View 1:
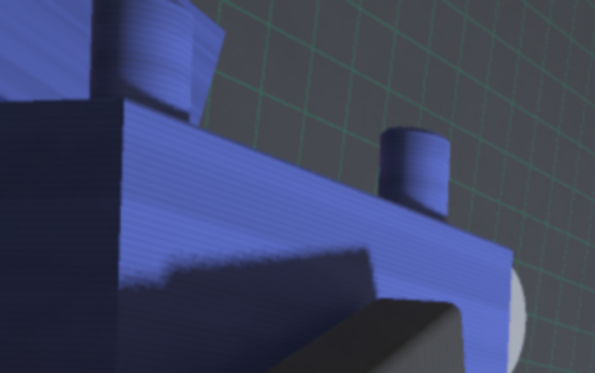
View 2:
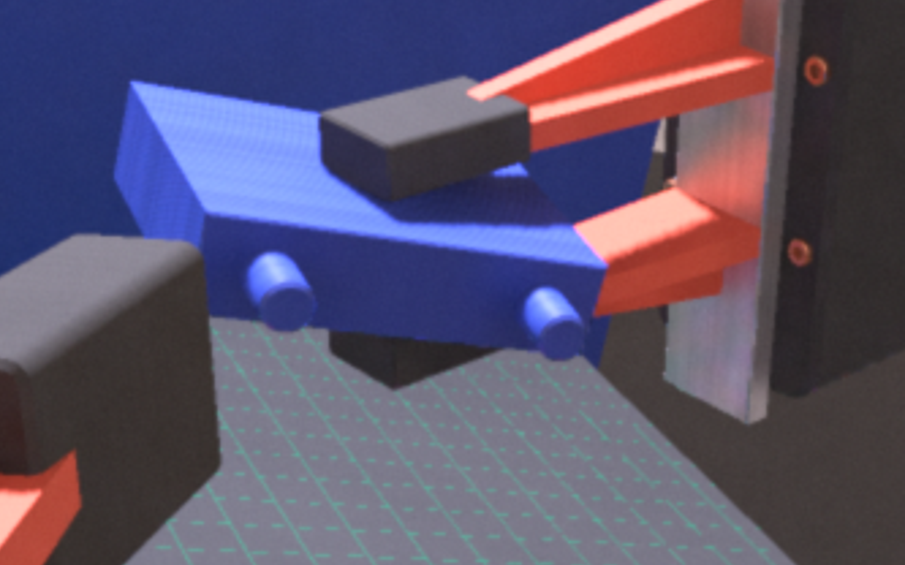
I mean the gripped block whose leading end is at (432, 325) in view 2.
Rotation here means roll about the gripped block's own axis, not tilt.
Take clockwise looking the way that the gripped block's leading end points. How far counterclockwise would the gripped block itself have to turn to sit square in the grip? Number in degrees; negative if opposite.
-14.6
